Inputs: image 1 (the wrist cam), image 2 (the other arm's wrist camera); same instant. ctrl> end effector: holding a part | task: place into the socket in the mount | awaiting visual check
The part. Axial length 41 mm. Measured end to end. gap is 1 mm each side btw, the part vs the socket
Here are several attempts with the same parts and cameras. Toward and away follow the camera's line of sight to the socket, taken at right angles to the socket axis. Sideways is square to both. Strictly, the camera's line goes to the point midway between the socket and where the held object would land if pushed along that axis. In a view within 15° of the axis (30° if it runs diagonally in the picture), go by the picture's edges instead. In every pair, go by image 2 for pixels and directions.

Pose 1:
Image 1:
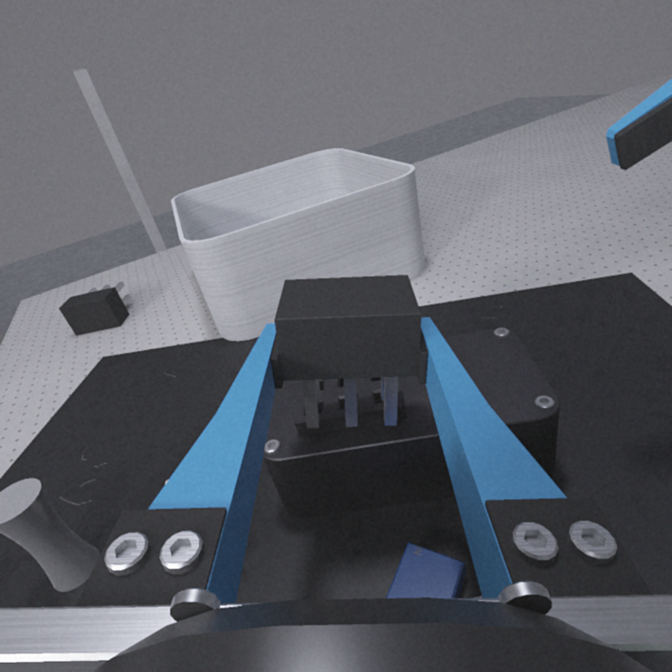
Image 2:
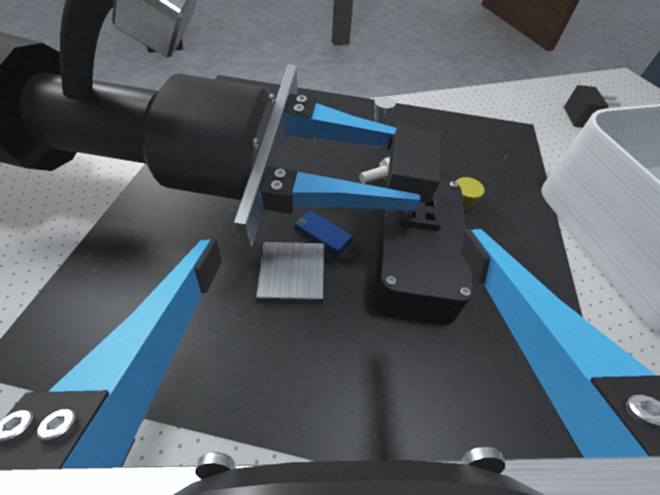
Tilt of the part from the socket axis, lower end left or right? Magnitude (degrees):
4 degrees left
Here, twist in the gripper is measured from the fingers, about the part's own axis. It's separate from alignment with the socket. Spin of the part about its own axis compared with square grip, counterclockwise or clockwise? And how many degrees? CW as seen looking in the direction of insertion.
0 degrees
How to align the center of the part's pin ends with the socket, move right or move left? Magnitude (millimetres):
14 mm right
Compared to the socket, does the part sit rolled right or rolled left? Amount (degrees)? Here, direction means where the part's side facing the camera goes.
0 degrees
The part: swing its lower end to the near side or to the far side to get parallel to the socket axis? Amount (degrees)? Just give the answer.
9 degrees to the near side
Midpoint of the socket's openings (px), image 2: [421, 201]

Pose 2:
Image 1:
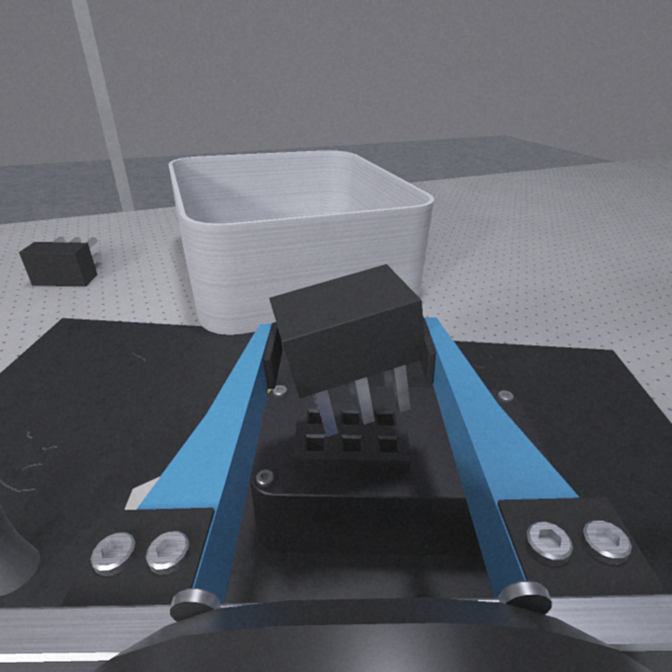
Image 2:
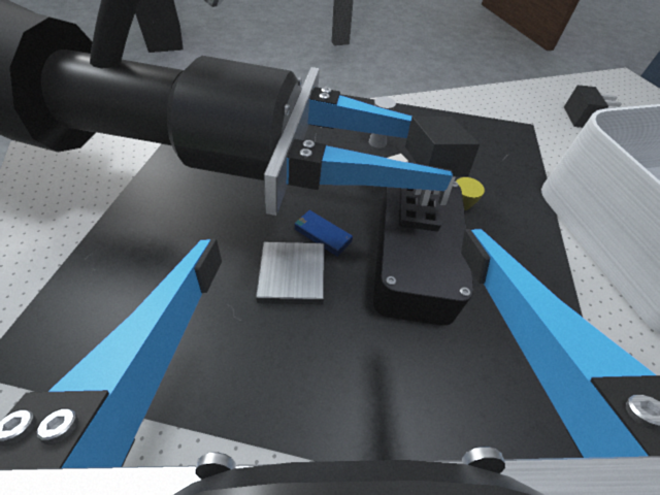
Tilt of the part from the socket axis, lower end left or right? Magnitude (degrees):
3 degrees right
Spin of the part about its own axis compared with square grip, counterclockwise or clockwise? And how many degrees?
15 degrees counterclockwise
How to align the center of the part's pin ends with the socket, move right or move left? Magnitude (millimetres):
1 mm left
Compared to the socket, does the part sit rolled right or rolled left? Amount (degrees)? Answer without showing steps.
16 degrees right
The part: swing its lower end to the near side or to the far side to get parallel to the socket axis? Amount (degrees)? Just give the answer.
11 degrees to the far side
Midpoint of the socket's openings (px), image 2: [421, 201]
